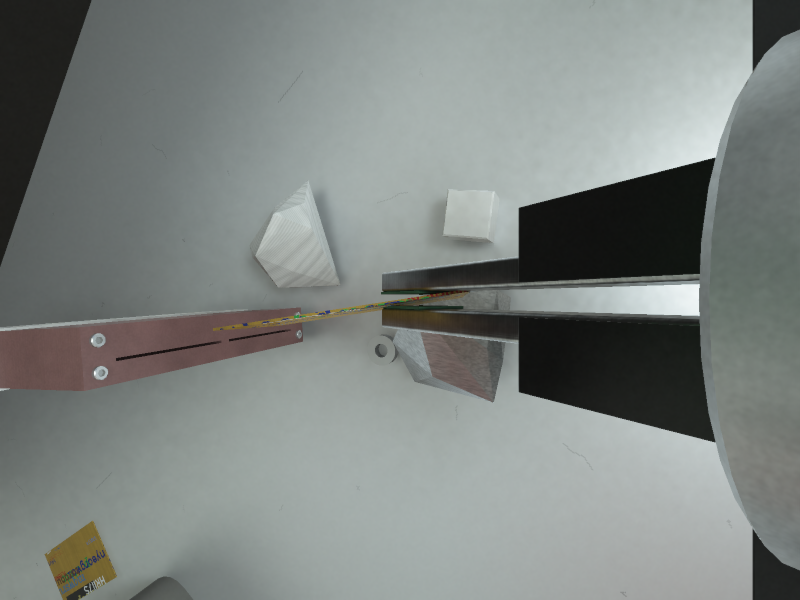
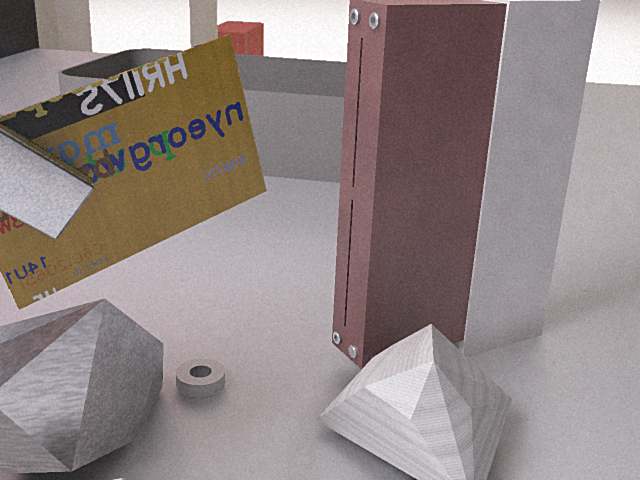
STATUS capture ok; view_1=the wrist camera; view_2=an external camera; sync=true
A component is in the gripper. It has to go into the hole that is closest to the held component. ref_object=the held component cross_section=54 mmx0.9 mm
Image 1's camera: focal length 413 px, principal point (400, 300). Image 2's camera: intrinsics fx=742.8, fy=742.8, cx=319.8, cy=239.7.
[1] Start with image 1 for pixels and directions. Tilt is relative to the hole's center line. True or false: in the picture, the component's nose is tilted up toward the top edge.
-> False

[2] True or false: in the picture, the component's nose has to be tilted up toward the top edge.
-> True

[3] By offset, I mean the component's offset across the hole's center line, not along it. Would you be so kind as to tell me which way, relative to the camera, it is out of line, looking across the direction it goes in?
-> Toward the camera

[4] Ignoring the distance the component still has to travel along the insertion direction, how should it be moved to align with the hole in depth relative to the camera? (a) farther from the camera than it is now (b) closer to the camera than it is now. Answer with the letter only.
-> a

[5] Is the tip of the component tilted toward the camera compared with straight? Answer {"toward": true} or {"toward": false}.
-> {"toward": true}

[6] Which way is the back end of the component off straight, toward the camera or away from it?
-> Away from the camera, by 15°.

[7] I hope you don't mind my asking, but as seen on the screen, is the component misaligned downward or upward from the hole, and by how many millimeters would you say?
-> Upward, 8.5 mm

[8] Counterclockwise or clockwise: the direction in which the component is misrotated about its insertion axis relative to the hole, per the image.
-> clockwise
